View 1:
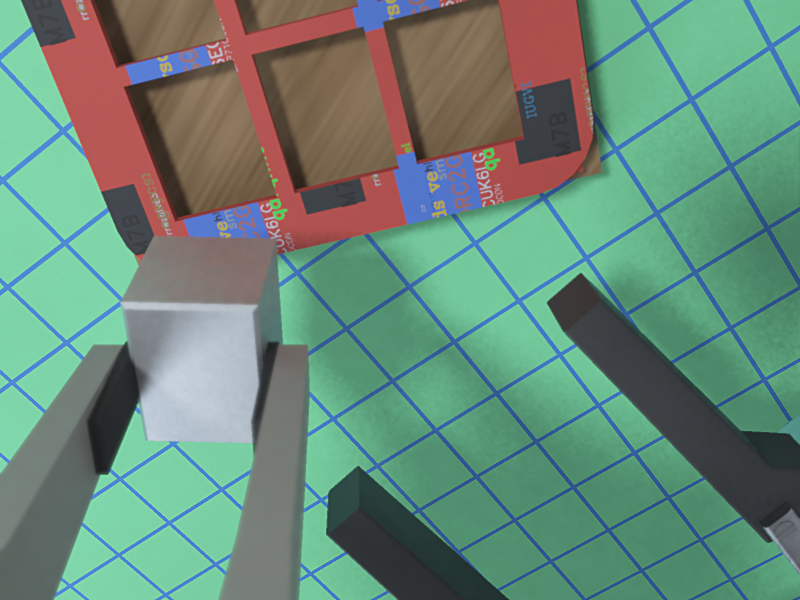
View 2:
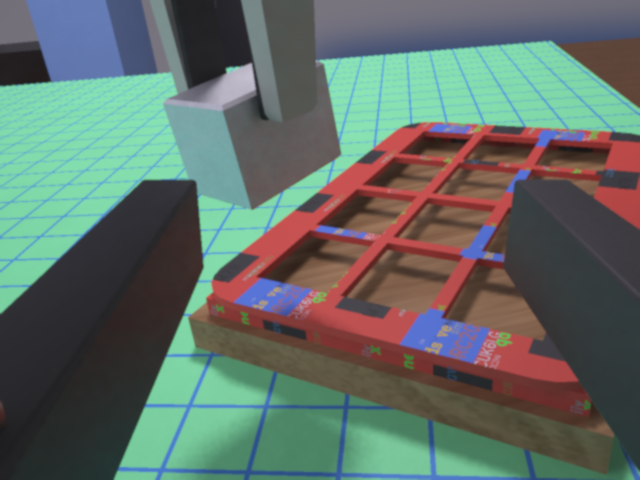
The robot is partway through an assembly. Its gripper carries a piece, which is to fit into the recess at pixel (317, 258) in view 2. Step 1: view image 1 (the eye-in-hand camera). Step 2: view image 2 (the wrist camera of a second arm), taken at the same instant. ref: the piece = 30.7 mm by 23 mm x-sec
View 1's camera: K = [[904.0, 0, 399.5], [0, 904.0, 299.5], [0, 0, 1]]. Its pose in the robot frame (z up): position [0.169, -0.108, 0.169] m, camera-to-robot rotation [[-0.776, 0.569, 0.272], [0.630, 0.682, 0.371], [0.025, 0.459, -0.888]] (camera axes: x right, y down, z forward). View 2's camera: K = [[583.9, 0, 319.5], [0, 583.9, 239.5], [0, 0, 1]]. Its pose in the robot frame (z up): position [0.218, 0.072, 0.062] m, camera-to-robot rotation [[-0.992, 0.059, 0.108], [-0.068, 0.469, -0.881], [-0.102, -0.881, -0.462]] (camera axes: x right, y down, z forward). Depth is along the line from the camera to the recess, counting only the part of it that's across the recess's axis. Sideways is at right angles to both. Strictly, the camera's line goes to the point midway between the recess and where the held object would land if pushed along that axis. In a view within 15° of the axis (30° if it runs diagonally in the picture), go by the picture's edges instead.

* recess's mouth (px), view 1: [202, 143]
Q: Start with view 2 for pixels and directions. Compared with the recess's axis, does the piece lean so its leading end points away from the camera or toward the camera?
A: away
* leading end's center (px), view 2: [268, 176]
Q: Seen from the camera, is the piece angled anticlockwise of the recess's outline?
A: No
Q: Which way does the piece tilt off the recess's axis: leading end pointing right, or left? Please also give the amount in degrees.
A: right, 6°
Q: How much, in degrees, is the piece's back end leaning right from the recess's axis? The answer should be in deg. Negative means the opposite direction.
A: -6
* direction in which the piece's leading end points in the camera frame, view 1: [0.02, -0.54, 0.84]
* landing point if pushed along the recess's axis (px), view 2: [287, 297]
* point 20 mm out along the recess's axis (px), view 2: [310, 199]
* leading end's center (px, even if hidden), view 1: [223, 303]
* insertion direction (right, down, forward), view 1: [-0.03, -0.46, 0.89]
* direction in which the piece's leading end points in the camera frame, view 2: [0.20, 0.85, 0.49]
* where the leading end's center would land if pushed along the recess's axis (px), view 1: [246, 230]
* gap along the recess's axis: 36.5 mm
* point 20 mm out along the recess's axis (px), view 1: [186, 174]
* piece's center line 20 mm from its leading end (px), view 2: [247, 98]
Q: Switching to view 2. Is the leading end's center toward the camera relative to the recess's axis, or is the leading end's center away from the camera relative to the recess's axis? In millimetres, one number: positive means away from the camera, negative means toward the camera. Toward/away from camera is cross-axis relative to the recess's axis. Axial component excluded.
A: -20.0
